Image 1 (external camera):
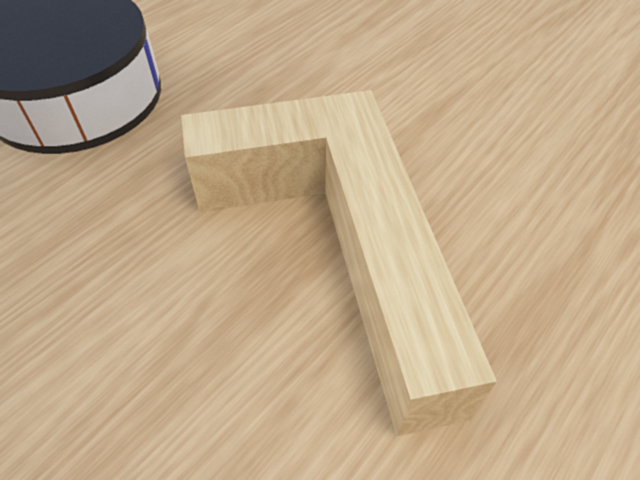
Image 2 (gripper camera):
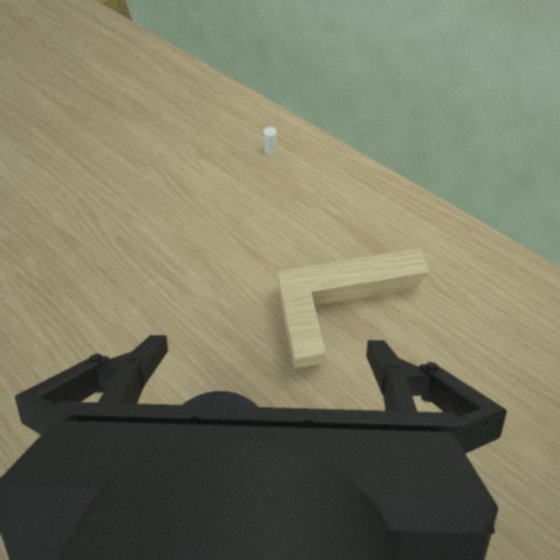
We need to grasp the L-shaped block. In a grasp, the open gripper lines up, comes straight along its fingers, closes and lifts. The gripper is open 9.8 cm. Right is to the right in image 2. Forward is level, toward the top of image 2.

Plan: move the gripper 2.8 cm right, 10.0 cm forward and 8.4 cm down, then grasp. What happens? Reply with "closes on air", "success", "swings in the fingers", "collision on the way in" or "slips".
closes on air
